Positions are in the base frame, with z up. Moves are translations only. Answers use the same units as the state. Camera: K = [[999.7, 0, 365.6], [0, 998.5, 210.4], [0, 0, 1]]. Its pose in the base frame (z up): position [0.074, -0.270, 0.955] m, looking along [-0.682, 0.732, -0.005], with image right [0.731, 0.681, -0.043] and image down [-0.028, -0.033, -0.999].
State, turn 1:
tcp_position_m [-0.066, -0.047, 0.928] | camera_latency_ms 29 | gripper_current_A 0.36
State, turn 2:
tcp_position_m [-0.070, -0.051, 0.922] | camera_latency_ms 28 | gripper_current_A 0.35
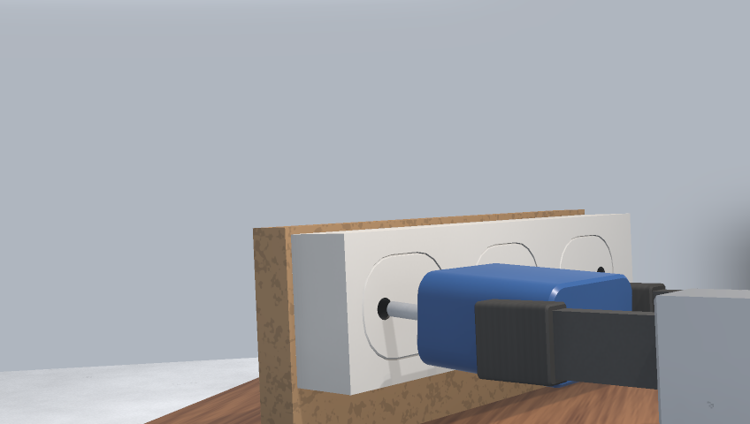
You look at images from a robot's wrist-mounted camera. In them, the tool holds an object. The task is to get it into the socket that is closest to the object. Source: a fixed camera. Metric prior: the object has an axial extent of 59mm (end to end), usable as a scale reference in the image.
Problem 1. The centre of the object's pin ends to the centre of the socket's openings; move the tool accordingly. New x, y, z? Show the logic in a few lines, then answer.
Now at [-0.070, -0.051, 0.922]
Move by [-0.002, 0.000, 0.000]
x: -0.070 - 0.002 = -0.072
y: -0.051 + 0.000 = -0.051
z: 0.922 + 0.000 = 0.922
So: [-0.072, -0.051, 0.922]
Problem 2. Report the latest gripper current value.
0.35 A
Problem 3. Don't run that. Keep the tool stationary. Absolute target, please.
[-0.070, -0.051, 0.922]
